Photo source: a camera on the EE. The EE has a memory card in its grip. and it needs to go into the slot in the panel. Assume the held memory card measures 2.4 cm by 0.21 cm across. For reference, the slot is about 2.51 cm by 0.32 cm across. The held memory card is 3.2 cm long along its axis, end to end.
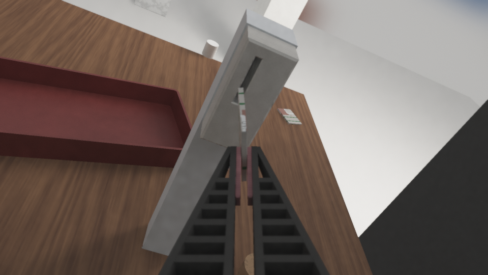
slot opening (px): [246, 81]
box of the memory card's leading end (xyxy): [238, 87, 243, 134]
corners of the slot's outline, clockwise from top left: [255, 56], [262, 59], [238, 104], [232, 102]
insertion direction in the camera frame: [0.00, -0.57, 0.82]
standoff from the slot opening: 13.9 mm
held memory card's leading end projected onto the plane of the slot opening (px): [240, 96]
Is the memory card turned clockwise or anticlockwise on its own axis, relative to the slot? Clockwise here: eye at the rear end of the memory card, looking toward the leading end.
anticlockwise
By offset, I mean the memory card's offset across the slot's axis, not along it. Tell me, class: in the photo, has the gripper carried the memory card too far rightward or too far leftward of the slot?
It has carried it too far leftward.
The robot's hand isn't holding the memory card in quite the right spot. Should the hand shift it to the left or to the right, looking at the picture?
It should shift it to the right.
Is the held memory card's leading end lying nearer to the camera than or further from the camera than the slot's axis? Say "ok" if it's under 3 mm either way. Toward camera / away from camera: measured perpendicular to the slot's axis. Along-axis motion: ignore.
further
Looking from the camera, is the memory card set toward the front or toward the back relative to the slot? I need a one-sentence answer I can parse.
It is set toward the back.
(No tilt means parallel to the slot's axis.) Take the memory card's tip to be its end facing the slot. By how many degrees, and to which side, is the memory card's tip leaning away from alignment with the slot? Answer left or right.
3 degrees, left
